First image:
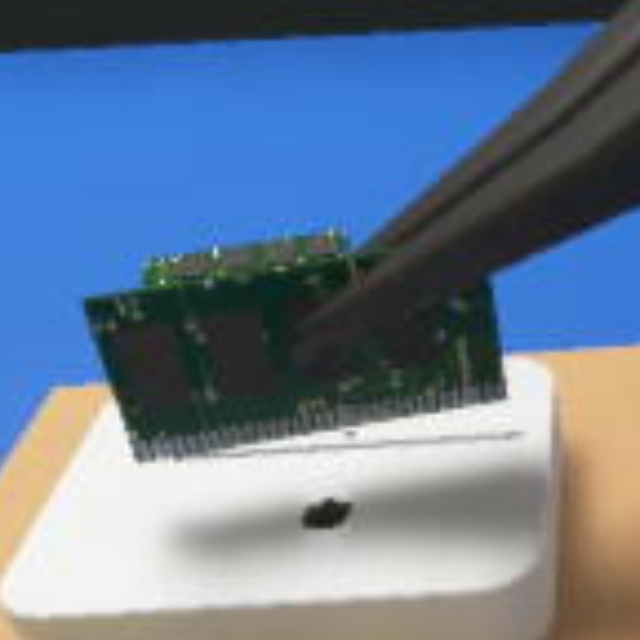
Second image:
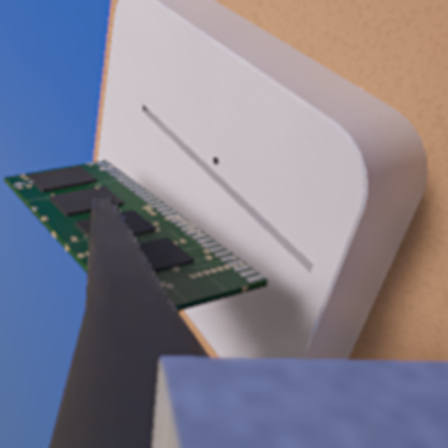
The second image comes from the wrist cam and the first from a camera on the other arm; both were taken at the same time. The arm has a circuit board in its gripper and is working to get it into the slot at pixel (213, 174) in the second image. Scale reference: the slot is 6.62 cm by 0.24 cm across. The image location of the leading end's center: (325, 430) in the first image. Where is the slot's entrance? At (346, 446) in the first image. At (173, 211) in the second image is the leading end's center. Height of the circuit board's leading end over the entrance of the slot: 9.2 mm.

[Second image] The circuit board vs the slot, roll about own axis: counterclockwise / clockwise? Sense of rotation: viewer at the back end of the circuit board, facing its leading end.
counterclockwise
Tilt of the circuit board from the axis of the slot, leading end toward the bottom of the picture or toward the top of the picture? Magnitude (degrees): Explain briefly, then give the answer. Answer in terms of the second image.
Leading end at (173, 211)
30 mm back along its center line: (57, 236)
If it were straight, that would be at (57, 240)
The difference has a component of 4.1 px toward the top of the picture
At about 4.62 px/mm, that's 4.1 / 4.62 = 0.9 mm
Its back end leans asin(0.9 / 30) = 2° that way, so its leading end points toward the bottom of the picture
Answer: down, 2°
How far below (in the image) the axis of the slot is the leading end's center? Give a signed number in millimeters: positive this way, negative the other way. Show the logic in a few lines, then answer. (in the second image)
Leading end at (173, 211), slot at (213, 174)
Gap along the axis ≈ 9.2 mm
Pushed straight in, it lands at (205, 203)
Its miss has a component of 26.1 px toward the bottom of the picture
Scale that way ≈ 4.24 px/mm
Offset = 26.1 / 4.24 = 6.2 mm
Answer: 6.2
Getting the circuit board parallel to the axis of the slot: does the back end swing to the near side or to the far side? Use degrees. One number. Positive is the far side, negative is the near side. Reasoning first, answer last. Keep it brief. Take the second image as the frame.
If it were straight, the circuit board would be seen about 60° from end-on
It's seen about 58° from end-on
Its back end leans 60 - 58 = 2° to the near side, so its leading end points to the far side
Answer: 2
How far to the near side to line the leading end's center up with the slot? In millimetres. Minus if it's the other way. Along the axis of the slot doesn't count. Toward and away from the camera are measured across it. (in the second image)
6.4
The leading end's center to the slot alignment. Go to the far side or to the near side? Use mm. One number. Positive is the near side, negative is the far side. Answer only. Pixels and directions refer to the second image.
6.4
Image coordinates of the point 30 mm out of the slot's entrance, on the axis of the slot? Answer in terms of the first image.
(310, 299)
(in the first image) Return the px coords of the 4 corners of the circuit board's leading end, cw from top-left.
(145, 459), (501, 397), (502, 401), (144, 463)
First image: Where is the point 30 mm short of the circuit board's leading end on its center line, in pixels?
(286, 269)
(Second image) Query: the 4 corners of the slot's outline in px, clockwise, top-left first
(143, 104), (312, 262), (308, 271), (142, 111)
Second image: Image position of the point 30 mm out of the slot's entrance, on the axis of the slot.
(99, 201)
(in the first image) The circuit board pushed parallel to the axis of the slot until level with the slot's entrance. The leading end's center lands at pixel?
(336, 473)
